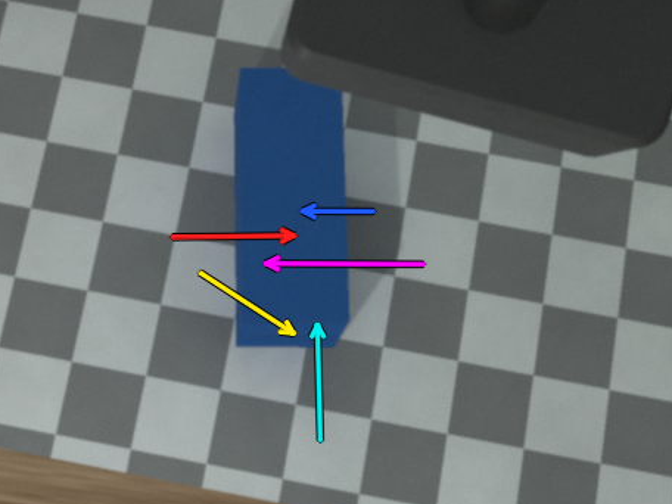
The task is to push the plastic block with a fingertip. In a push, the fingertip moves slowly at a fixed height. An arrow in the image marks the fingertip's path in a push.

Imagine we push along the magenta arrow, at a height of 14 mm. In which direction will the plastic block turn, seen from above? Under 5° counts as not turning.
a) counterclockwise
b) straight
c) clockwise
c

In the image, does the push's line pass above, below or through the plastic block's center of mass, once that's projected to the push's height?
Below it

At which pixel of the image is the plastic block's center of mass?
(288, 210)

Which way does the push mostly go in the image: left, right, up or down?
left
